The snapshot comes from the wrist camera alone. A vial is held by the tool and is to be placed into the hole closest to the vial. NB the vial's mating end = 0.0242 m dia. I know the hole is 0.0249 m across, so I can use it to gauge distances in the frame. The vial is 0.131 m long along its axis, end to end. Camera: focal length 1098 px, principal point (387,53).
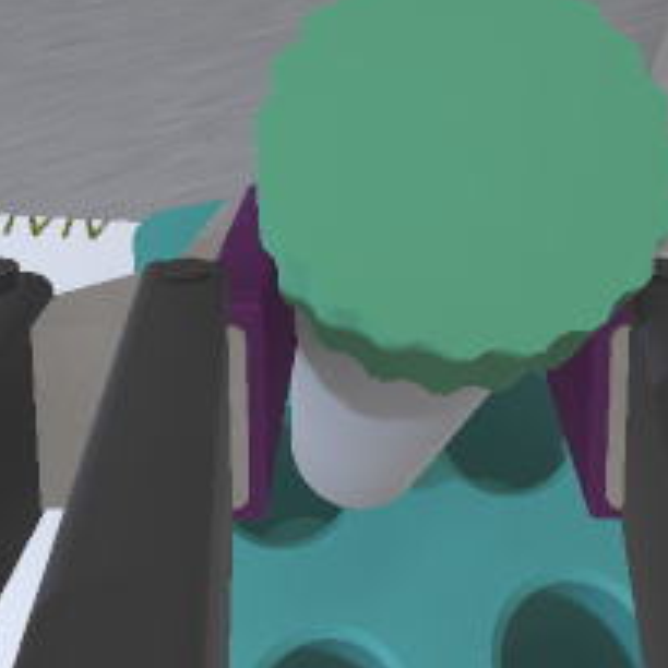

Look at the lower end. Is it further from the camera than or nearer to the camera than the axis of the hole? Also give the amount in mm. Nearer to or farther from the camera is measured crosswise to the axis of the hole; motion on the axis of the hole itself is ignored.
0.0 mm
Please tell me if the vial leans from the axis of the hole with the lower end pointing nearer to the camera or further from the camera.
Further
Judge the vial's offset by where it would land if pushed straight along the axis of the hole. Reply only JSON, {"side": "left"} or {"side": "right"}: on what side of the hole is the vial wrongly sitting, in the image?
{"side": "right"}
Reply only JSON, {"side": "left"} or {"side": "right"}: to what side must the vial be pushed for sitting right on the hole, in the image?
{"side": "left"}
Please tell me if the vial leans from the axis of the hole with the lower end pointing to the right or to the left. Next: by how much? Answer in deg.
Left, 3°
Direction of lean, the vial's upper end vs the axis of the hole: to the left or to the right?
Right
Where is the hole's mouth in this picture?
(286,467)
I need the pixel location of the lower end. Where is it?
(359,435)
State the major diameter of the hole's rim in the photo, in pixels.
141 px
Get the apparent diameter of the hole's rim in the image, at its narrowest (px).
132 px
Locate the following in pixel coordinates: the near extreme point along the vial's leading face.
(367,501)
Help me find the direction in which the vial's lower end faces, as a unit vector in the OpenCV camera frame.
[-0.08, 0.46, 0.88]
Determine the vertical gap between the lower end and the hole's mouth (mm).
9.1 mm
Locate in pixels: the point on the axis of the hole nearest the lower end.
(282,446)
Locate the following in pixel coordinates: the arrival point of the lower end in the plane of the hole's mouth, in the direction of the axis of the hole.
(360,456)
